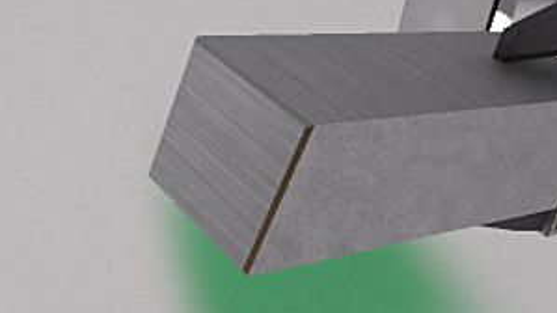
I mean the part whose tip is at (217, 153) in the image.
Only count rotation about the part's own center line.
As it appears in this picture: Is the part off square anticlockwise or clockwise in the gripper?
clockwise
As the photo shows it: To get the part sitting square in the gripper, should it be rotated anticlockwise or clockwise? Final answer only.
anticlockwise
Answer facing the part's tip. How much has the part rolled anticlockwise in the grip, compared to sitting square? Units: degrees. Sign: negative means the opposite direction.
-6
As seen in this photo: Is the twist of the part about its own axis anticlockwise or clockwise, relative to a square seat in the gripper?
clockwise
